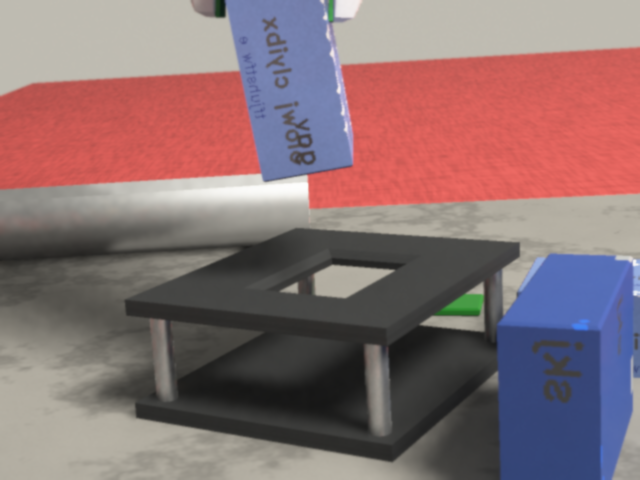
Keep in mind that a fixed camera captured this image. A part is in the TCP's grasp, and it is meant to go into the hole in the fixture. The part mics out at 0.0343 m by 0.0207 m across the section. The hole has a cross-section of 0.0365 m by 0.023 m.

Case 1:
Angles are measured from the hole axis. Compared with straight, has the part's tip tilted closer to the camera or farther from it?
Farther from the camera.
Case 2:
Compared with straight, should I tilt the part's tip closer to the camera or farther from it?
Closer to the camera.
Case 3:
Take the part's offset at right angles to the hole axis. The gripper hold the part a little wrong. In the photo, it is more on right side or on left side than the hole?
Left side
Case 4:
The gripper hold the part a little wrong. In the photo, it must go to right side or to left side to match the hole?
Right side
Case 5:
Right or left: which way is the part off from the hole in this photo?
It's off to the left.
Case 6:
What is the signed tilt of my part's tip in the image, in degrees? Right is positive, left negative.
7.4°
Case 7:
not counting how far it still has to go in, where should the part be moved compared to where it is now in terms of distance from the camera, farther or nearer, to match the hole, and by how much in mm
nearer, 3.5 mm
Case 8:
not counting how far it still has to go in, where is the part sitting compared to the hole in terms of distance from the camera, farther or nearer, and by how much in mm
farther, 3.5 mm
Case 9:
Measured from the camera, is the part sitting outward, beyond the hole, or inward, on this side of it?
Outward
